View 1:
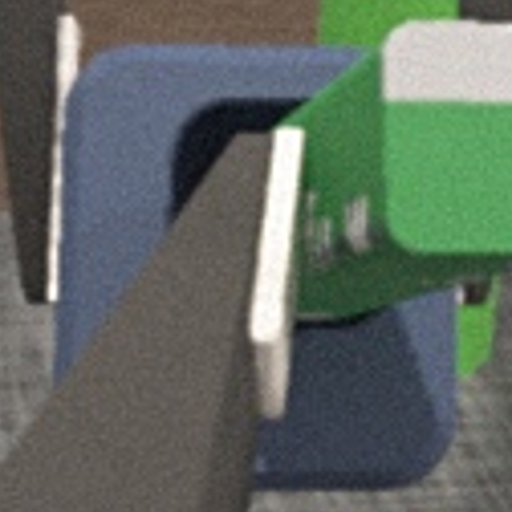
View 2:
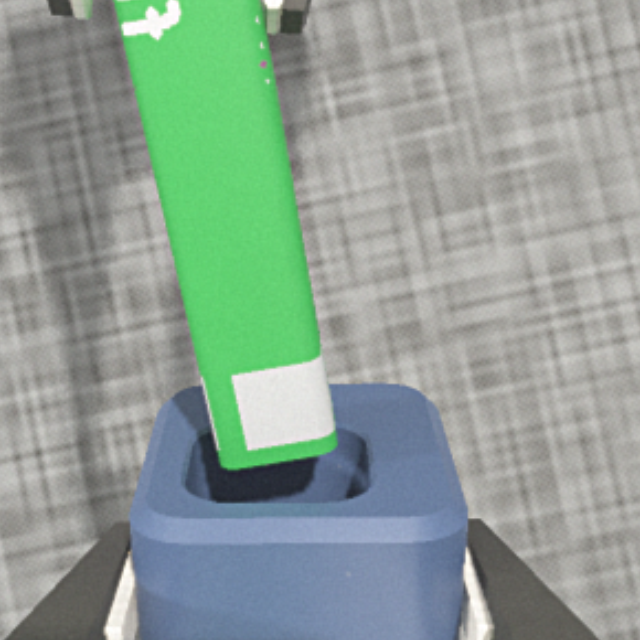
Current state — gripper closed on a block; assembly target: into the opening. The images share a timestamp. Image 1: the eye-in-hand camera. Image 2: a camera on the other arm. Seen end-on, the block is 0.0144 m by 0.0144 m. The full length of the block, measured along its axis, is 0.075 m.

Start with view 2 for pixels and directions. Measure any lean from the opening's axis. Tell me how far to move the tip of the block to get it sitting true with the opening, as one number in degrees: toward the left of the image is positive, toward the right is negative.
10°
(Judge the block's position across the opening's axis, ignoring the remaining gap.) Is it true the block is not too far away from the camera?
No
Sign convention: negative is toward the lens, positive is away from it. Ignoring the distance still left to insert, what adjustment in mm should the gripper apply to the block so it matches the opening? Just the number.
-3
